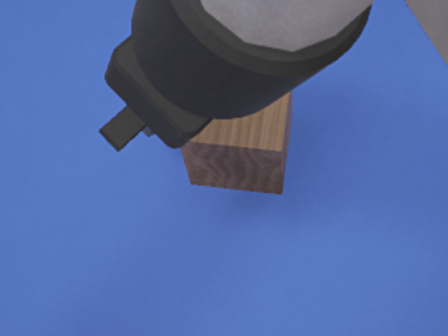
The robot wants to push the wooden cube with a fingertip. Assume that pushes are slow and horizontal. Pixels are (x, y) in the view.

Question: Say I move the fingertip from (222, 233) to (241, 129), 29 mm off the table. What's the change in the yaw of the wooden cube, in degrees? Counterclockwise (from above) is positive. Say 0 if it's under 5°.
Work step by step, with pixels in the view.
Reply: In the view, it goes mostly up.
The center of mass is at (240, 126).
The push's line passes through the center of mass.
Pushing up, through the center of mass, slides it with almost no turn.
Answer: 0
